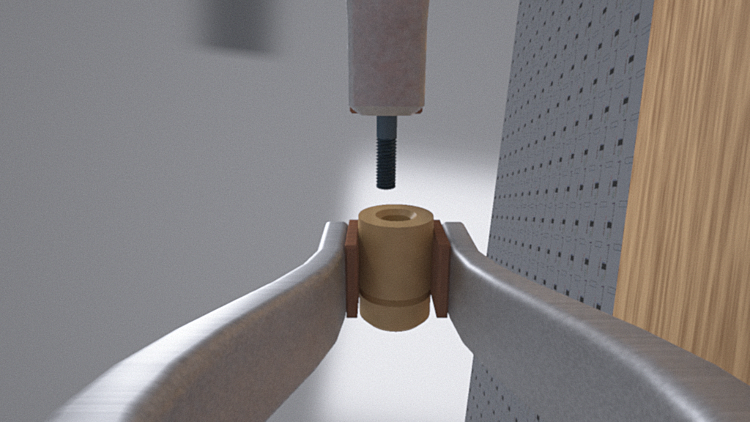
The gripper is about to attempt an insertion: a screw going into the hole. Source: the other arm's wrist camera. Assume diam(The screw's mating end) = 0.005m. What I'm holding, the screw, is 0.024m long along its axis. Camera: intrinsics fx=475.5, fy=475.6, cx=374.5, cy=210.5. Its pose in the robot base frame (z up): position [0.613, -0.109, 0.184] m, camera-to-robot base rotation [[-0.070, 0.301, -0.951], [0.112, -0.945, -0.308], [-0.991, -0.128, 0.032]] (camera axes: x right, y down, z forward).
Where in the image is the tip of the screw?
(385, 187)
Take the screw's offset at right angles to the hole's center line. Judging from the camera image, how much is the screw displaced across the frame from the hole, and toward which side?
2 mm toward the left
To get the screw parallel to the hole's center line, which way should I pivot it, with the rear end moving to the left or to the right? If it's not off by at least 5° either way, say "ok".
ok
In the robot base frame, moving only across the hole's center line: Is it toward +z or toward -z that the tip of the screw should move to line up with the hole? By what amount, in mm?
3 mm -z
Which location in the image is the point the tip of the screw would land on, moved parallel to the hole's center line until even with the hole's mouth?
(385, 191)
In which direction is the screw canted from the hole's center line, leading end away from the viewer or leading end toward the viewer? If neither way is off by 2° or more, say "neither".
Away
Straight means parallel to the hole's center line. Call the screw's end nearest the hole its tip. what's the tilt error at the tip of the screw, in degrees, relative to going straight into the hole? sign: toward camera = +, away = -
-4°
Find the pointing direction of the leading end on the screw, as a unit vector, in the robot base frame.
[-0.07, -0.99, -0.10]
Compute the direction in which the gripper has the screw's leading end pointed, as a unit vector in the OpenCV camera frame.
[-0.01, 0.93, 0.37]
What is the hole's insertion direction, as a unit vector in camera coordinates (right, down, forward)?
[0.00, 0.95, 0.30]
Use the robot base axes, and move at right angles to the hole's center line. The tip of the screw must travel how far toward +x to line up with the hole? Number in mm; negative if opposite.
18
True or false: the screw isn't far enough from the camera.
False
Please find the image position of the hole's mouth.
(395, 214)
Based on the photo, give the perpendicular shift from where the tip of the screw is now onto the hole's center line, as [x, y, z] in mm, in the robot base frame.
[18.0, 0.3, -3.0]
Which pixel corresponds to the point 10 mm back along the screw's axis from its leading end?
(386, 146)
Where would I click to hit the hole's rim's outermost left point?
(380, 214)
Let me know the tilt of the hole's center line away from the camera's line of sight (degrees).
72
